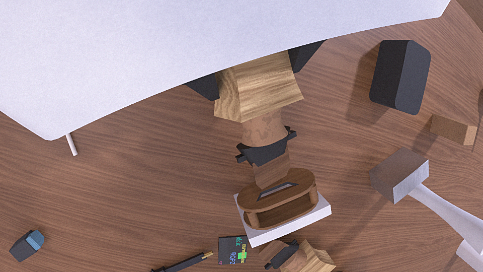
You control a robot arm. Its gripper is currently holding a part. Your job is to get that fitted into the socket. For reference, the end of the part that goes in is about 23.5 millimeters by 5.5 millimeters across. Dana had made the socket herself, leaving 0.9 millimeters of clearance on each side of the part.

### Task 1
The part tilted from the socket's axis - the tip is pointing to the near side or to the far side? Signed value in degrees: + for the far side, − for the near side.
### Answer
-1

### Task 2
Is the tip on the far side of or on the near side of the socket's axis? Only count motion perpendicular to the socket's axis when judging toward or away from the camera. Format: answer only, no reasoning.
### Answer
near side

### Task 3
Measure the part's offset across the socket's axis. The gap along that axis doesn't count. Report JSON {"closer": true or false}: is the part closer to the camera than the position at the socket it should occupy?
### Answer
{"closer": true}

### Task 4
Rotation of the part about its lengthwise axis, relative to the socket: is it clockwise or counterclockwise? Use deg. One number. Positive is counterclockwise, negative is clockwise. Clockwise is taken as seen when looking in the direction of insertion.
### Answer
23

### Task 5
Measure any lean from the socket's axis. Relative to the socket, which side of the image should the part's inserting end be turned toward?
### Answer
Right

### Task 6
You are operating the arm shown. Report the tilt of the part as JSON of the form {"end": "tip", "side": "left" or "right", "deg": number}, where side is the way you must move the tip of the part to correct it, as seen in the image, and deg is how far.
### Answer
{"end": "tip", "side": "right", "deg": 6}

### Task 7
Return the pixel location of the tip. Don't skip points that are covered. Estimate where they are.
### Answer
(272, 181)

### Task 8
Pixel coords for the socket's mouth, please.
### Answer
(276, 189)

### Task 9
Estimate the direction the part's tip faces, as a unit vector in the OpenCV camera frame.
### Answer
[0.20, 0.92, 0.35]

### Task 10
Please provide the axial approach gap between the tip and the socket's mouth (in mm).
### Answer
11.4 mm

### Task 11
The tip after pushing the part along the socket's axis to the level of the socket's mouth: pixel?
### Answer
(277, 197)
